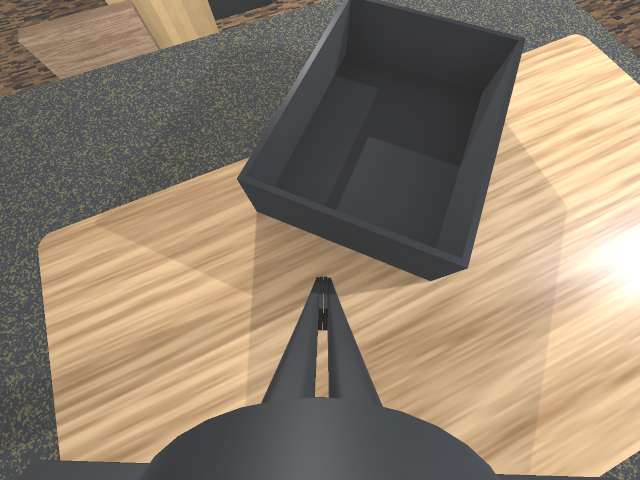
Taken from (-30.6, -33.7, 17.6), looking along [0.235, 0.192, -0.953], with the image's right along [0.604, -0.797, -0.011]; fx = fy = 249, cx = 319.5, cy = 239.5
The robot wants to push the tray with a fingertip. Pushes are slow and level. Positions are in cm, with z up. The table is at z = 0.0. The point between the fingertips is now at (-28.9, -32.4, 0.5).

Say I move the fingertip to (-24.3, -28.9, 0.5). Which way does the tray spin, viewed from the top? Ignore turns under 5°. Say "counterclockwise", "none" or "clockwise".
clockwise

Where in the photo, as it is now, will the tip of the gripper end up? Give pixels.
(322, 208)
